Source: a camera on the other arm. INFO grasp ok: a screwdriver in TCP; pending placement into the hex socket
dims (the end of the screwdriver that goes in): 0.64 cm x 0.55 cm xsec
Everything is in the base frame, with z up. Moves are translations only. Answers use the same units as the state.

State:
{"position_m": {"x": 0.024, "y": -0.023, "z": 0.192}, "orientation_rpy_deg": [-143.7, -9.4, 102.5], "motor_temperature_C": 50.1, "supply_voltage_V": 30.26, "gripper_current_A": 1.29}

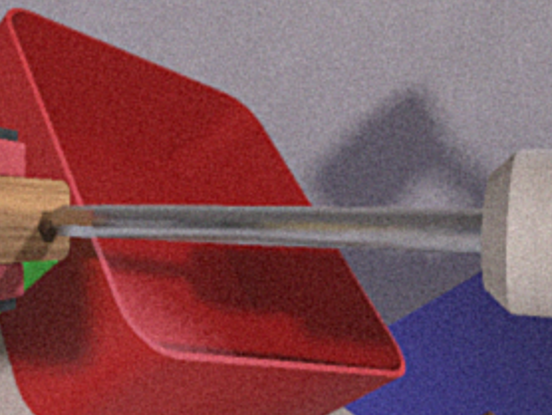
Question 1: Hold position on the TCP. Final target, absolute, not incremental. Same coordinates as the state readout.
{"x": 0.024, "y": -0.023, "z": 0.192}
